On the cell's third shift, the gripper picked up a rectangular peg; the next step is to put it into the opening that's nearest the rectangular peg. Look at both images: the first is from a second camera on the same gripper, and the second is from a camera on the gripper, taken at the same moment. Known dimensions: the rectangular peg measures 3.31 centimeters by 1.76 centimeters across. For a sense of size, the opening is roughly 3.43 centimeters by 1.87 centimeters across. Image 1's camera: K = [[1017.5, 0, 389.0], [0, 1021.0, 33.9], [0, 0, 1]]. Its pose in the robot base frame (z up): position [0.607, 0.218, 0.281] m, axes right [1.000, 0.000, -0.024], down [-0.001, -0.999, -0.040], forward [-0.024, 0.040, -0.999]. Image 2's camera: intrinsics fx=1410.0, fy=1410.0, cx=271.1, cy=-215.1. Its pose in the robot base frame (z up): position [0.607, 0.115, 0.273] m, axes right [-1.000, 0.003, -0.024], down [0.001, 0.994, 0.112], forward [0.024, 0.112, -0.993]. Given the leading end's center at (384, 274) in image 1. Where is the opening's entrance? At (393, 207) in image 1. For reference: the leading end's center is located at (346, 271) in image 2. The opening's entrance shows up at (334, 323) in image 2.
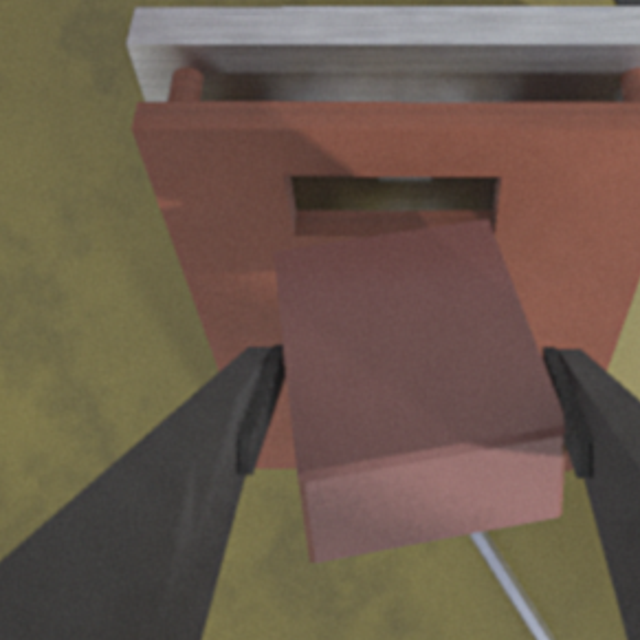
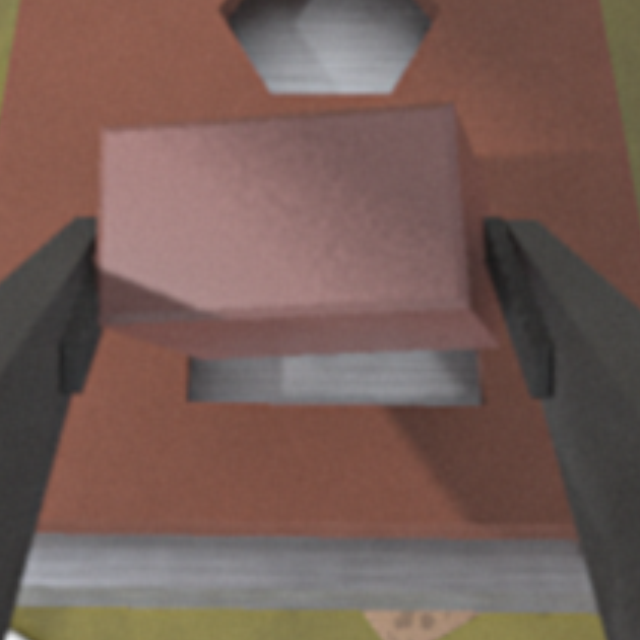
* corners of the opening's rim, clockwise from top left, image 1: (283, 175), (502, 176), (494, 236), (293, 235)
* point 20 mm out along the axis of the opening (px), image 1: (391, 323)
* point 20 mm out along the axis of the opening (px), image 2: (336, 242)
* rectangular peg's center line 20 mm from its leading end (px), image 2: (314, 244)
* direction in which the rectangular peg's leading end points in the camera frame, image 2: [0.21, 0.44, 0.88]
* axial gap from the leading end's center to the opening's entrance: 11.4 mm
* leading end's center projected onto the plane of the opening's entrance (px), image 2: (344, 316)
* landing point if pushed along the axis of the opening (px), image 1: (385, 210)
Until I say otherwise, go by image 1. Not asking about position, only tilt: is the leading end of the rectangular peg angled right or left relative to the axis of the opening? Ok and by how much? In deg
10 deg left
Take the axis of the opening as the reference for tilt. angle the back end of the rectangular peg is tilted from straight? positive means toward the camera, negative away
+19°
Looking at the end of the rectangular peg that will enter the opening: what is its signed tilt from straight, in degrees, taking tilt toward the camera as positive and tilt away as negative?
-19°
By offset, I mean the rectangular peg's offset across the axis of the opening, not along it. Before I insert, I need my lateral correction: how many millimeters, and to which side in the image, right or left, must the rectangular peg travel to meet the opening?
1.3 mm, right
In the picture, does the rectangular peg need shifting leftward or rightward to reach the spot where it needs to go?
It needs shifting rightward.
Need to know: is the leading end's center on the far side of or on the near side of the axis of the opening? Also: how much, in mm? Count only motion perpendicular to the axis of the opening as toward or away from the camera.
1.0 mm to the far side
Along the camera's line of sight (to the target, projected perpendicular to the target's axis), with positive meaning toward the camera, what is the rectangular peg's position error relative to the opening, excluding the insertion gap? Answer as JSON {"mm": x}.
{"mm": -1.0}
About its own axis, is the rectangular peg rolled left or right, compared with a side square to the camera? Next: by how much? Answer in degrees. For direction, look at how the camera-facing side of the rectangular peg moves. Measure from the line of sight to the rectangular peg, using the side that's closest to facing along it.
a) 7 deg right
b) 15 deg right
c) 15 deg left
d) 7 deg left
a
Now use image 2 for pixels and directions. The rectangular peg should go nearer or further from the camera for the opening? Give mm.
Nearer, 1.0 mm.
